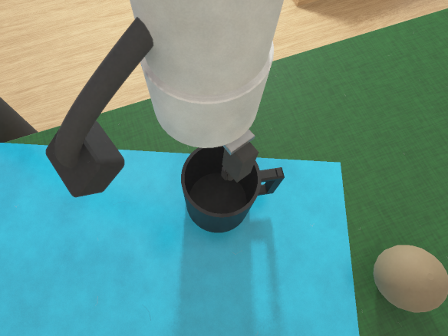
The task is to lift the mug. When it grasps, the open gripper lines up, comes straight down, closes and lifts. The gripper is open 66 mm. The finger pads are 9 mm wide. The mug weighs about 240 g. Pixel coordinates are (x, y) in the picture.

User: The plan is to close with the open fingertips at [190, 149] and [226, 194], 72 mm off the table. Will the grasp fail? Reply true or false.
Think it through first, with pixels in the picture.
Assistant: Way in: clear.
The fingers overlap it by 23 mm from their tips.
Width at the pads: 4 mm
Once gripped, the pads press on it head-on.
Weight: about 240 g
Center of mass: [223, 191], 43 mm horizontally from the middle of where it's gripped
The pads can hold that.
Answer: false
